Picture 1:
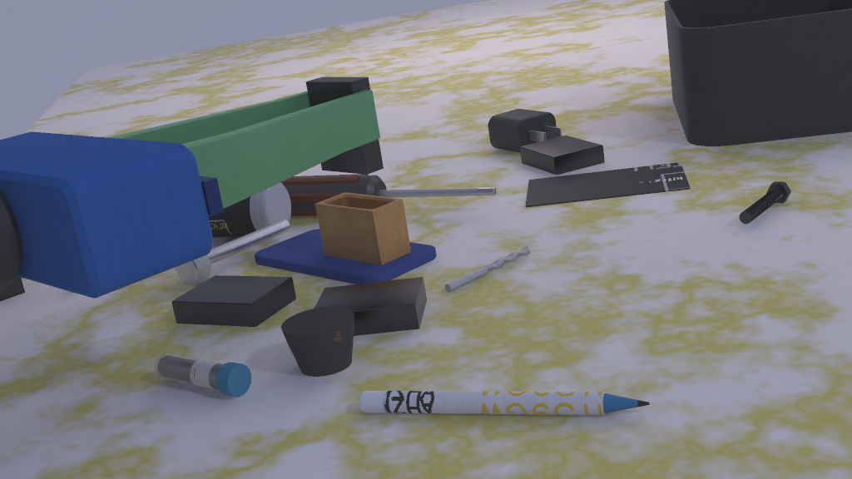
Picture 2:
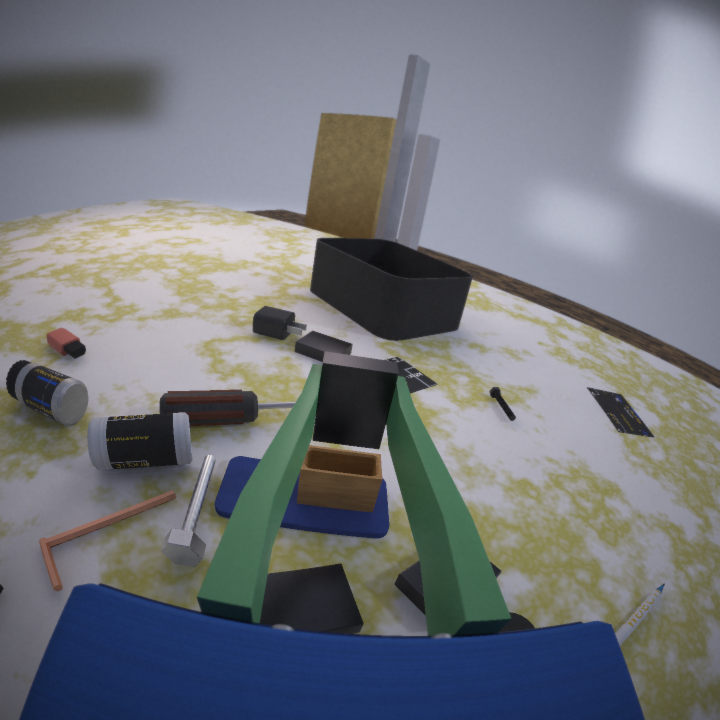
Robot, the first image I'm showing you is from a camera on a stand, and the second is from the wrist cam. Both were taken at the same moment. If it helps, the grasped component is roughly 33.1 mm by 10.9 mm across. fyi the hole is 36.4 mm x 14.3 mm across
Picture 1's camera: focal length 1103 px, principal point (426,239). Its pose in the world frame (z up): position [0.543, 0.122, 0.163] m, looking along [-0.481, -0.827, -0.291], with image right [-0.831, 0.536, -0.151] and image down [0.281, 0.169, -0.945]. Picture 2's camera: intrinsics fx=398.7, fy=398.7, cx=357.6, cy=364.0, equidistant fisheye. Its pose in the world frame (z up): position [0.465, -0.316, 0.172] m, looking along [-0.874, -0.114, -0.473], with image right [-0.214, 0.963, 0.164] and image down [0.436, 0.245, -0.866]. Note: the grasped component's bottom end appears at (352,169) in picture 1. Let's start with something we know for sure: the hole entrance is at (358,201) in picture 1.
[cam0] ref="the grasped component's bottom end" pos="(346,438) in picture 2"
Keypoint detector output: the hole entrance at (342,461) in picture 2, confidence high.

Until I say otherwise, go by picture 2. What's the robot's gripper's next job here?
It's lined up and straight, so guide it straight in.
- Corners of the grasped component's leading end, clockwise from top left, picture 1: (321,170), (338,164), (384,168), (367,174)
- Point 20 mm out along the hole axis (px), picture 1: (350,160)
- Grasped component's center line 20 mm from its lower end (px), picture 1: (345,128)
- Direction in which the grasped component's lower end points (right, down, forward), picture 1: [0.15, 0.95, 0.29]
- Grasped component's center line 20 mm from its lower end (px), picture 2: (352,405)
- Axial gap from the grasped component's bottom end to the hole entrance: 16 mm
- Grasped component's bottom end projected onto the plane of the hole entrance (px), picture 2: (341,461)
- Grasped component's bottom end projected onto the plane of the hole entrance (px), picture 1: (358,201)
